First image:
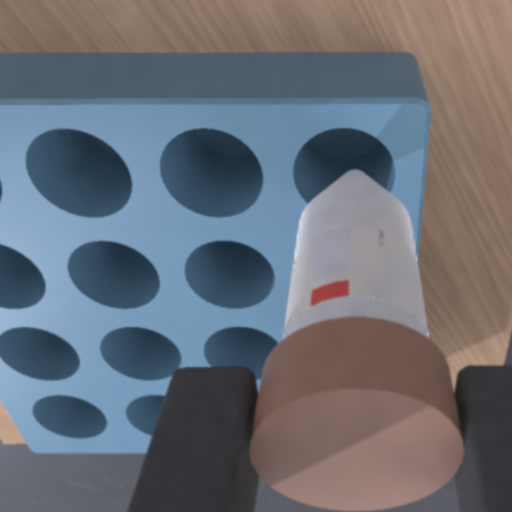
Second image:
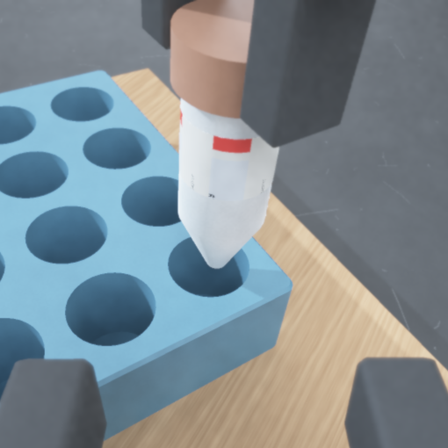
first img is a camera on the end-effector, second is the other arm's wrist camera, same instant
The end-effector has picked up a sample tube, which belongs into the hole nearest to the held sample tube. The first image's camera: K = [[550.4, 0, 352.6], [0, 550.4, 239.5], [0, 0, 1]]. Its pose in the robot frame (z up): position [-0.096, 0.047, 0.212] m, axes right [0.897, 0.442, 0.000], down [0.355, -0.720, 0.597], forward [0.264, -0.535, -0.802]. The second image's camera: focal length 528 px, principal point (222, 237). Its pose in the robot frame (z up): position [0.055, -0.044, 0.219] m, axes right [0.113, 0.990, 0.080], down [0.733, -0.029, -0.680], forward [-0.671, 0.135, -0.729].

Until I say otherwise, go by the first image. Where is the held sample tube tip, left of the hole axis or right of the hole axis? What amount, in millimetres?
3.0 mm right

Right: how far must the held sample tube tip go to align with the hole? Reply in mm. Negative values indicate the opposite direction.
-3.0

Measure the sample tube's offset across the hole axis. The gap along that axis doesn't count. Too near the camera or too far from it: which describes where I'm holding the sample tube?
Too near the camera.

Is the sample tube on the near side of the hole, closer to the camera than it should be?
Yes
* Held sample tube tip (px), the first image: (355, 180)
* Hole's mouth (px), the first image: (344, 175)
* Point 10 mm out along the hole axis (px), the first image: (343, 193)
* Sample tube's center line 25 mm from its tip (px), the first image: (355, 234)
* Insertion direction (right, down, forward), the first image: [0.00, -0.60, 0.80]
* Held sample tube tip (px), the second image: (216, 260)
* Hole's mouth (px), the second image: (208, 264)
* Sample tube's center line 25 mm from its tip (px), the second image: (222, 208)
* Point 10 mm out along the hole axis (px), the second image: (210, 245)
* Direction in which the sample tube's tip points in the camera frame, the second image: [-0.08, 0.68, 0.73]
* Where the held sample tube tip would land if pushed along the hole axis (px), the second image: (215, 269)
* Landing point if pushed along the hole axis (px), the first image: (354, 172)

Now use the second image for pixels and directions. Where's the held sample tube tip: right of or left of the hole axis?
Right
